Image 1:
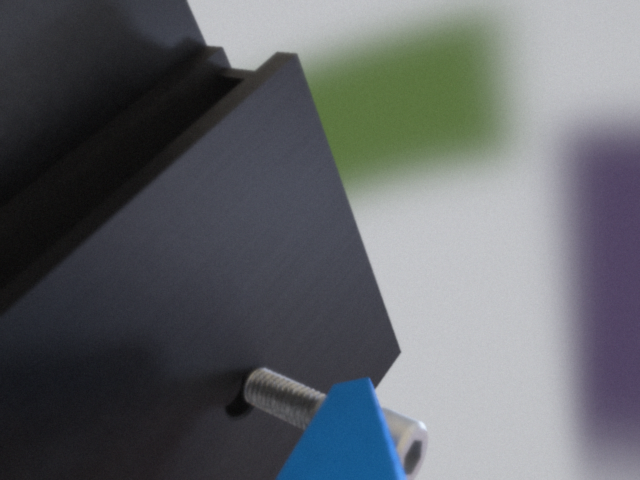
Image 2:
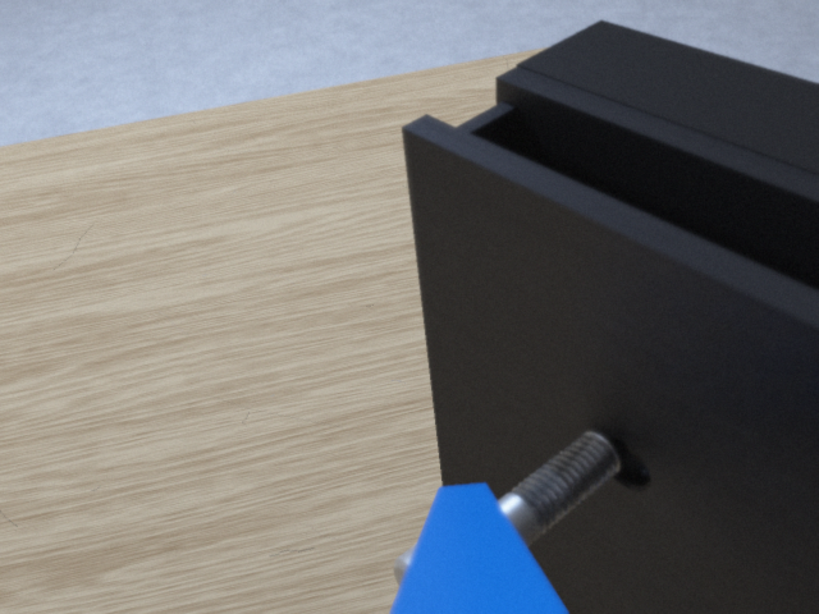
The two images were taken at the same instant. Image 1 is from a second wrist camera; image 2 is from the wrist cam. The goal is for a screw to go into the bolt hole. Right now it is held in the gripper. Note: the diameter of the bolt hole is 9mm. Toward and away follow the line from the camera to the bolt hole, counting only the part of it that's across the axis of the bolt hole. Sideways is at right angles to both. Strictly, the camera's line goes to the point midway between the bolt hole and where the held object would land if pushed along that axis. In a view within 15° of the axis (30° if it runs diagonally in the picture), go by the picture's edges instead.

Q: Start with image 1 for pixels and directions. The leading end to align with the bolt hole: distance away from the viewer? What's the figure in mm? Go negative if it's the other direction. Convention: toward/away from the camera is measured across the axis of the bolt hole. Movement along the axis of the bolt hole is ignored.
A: -1.3
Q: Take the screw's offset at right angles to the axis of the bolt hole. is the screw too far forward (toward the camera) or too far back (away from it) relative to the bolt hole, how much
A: too far back, 1.3 mm
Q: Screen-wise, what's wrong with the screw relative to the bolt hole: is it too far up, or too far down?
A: It's too far up on the screen.
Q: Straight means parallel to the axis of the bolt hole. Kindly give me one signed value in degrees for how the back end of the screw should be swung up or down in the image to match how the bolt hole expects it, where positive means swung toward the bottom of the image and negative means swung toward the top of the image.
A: +3.0°
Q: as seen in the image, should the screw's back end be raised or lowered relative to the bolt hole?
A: it should be lowered.
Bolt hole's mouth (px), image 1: (243, 398)
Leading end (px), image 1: (256, 385)
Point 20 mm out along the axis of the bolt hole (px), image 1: (315, 439)
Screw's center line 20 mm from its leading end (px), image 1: (331, 419)
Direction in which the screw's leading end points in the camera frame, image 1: [-0.78, -0.21, 0.59]
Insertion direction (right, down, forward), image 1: [-0.76, -0.25, 0.61]
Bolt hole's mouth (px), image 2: (623, 464)
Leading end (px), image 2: (602, 451)
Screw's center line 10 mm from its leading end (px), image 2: (558, 486)
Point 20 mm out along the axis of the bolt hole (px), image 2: (537, 544)
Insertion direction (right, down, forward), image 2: [0.75, -0.50, 0.44]
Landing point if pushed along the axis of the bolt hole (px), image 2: (603, 450)
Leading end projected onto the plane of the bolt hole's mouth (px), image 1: (255, 384)
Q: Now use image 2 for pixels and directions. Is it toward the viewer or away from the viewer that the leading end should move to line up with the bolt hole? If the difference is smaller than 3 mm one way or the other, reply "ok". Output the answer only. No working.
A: ok
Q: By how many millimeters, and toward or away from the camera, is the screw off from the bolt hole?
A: 1.3 mm away from the camera.
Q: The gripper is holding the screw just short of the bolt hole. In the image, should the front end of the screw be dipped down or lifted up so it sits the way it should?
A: up
